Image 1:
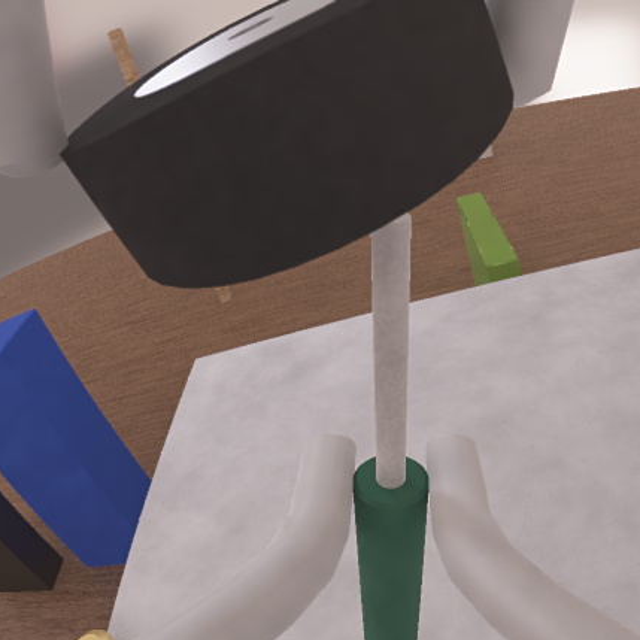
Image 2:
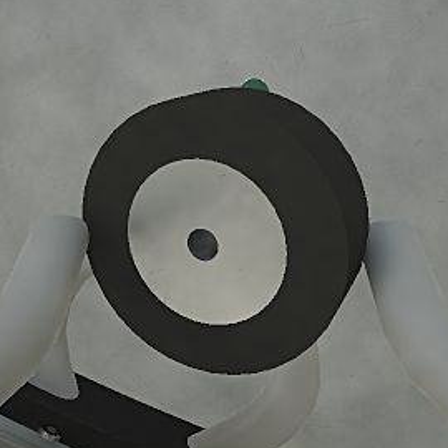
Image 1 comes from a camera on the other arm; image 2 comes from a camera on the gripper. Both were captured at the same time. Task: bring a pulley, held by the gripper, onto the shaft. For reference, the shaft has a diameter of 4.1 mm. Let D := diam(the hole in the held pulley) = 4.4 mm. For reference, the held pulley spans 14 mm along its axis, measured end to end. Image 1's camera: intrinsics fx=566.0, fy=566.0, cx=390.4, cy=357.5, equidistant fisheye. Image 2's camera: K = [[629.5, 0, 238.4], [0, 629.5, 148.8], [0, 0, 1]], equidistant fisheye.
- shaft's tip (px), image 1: (390, 216)
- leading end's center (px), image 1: (316, 157)
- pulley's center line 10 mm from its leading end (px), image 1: (269, 64)
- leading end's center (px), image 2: (242, 215)
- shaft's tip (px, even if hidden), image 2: (290, 201)
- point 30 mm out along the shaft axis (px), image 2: (315, 279)
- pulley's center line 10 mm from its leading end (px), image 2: (214, 236)
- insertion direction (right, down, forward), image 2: [-0.02, -0.21, 0.98]
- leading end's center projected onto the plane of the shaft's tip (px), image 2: (241, 200)
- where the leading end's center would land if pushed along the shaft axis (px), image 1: (320, 228)

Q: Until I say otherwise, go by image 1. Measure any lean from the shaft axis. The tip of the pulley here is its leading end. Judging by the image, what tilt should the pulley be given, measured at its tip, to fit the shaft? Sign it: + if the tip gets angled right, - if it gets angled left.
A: -22°

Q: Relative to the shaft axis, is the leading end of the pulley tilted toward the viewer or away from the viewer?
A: away

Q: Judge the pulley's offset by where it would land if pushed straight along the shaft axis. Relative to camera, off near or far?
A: Near

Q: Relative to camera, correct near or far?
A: Far

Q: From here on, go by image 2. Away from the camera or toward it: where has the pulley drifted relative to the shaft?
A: Toward it
